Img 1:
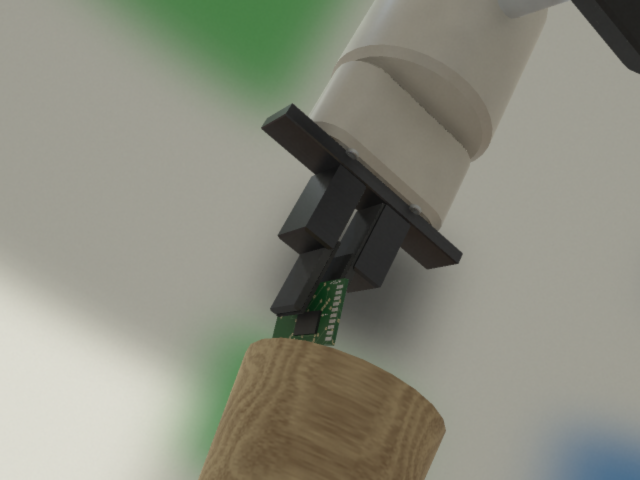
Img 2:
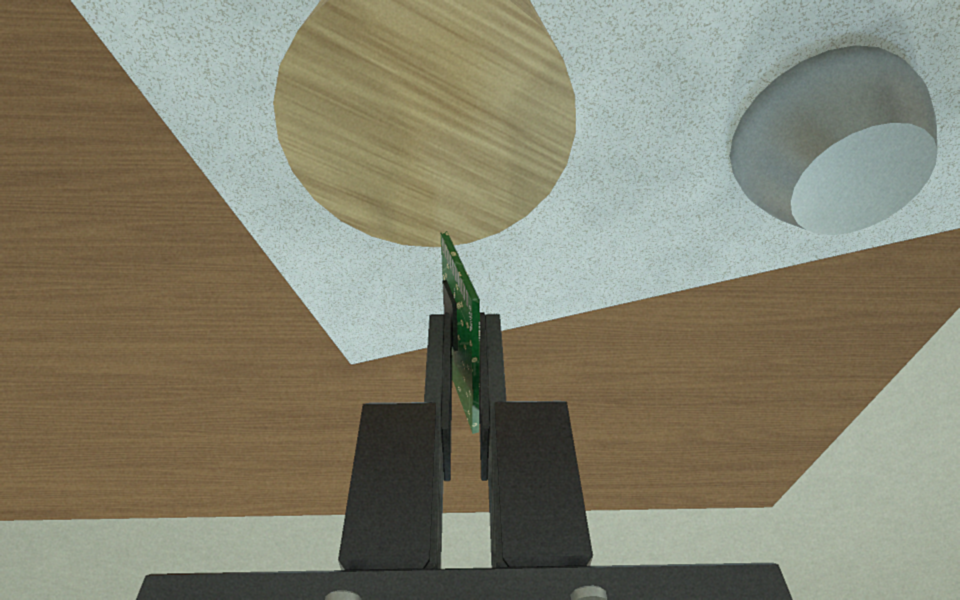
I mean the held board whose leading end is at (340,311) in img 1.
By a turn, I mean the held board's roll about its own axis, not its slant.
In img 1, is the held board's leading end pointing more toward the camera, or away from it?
Toward
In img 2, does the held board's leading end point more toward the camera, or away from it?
Toward
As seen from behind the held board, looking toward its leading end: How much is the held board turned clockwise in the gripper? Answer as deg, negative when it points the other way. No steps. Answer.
16
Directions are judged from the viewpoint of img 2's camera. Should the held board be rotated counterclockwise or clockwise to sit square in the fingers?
Clockwise
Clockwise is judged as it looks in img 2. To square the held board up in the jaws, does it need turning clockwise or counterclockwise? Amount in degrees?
16° clockwise
